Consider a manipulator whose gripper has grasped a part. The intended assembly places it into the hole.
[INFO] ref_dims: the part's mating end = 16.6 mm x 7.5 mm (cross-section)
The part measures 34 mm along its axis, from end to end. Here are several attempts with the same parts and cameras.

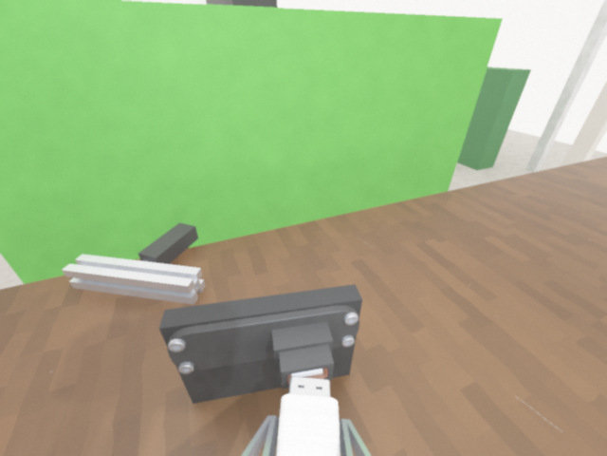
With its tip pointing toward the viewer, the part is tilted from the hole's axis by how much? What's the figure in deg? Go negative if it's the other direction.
-2
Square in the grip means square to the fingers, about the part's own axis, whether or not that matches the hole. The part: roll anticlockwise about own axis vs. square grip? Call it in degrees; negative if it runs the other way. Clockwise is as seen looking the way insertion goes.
-5
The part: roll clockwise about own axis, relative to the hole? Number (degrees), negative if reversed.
5
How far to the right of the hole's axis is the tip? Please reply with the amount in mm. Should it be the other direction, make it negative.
0
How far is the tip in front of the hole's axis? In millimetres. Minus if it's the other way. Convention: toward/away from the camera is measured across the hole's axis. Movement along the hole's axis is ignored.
0
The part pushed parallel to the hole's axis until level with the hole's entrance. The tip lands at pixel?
(308, 376)

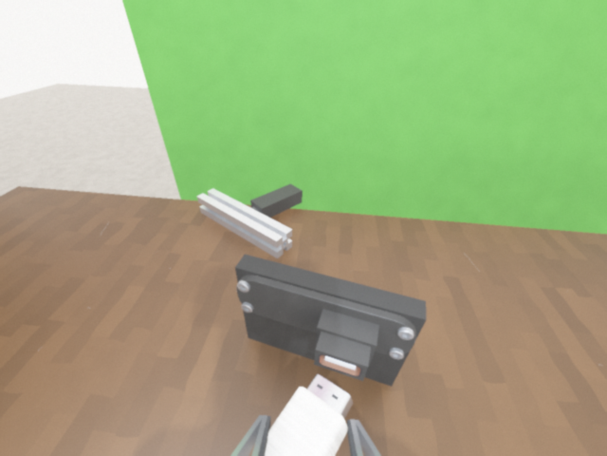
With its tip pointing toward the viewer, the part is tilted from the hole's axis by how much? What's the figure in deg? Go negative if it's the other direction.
7
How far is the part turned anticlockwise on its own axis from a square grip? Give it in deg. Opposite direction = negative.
19
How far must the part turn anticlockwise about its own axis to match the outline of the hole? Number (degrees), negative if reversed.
-18
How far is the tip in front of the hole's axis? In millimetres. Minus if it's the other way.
0
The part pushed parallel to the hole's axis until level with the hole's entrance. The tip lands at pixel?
(339, 365)
